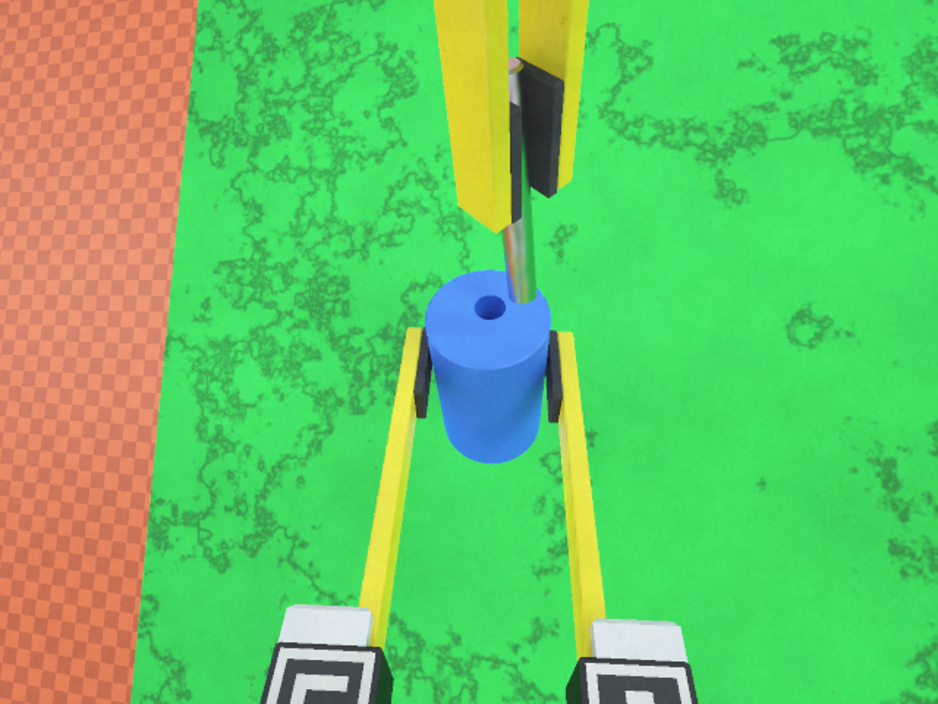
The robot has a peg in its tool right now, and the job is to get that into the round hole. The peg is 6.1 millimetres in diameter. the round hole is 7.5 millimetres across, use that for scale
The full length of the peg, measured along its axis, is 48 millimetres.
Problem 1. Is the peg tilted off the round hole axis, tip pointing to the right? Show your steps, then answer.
Tip at (522, 296)
10 mm back along its center line: (519, 259)
If it were straight, that would be at (524, 263)
The difference has a component of 4.2 px to the left
At about 4.98 px/mm, that's 4.2 / 4.98 = 0.8 mm
Its rear end leans asin(0.8 / 10) = 5° that way, so its tip points to the right
Answer: yes
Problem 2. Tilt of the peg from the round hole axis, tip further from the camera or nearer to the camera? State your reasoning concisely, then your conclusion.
If it were straight, the peg would be seen about 40° from end-on
It's seen about 47° from end-on
Its rear end leans 47 - 40 = 7° further from the camera, so its tip points nearer to the camera
Answer: nearer
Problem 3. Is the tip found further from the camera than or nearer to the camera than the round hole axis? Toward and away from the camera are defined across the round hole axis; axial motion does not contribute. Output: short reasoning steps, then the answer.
Tip at (522, 296), round hole at (490, 307)
Gap along the axis ≈ 9.8 mm
Pushed straight in, it lands at (521, 323)
Its miss has a component of 16.2 px nearer to the camera
Scale that way ≈ 3.39 px/mm
Offset = 16.2 / 3.39 = 4.8 mm
Answer: nearer
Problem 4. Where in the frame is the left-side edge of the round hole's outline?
(474, 307)
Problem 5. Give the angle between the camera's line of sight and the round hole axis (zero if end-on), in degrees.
39°
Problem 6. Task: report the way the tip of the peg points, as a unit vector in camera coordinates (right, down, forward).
[0.13, 0.66, 0.74]
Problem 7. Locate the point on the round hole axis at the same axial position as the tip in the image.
(489, 279)
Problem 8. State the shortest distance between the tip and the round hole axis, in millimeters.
8.8 mm
